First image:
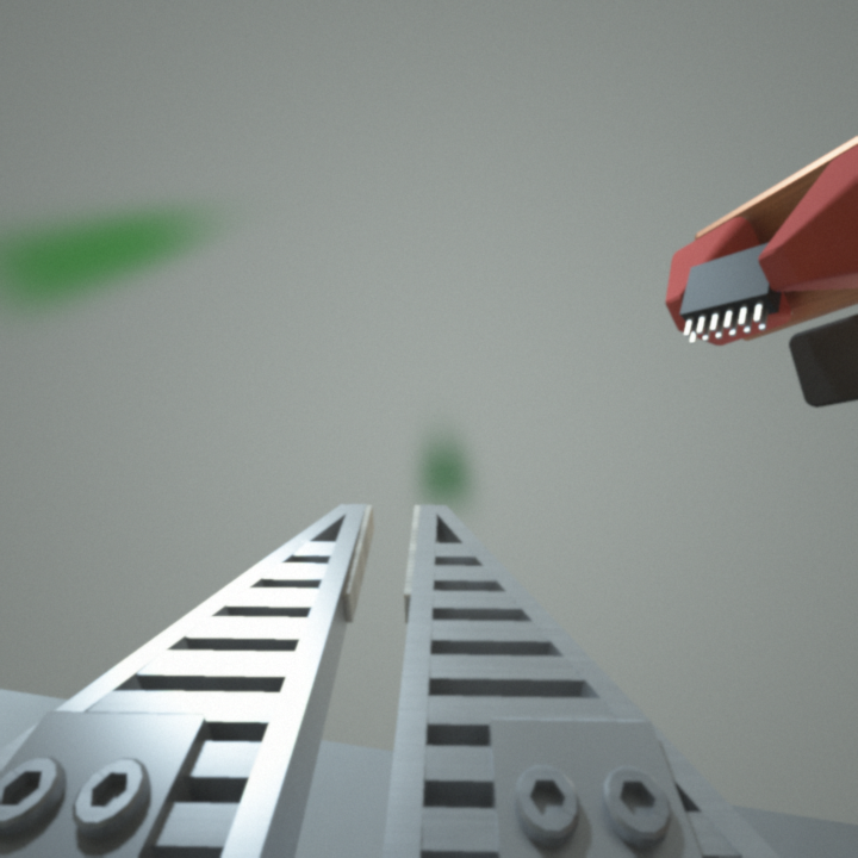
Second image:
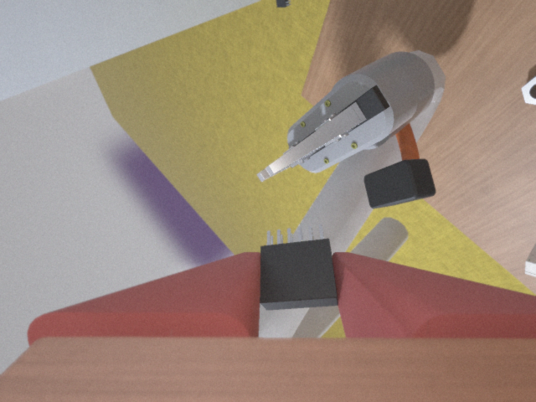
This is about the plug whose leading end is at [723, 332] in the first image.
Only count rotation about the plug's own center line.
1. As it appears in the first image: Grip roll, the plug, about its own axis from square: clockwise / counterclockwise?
clockwise
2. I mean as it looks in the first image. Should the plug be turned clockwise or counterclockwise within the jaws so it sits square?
counterclockwise
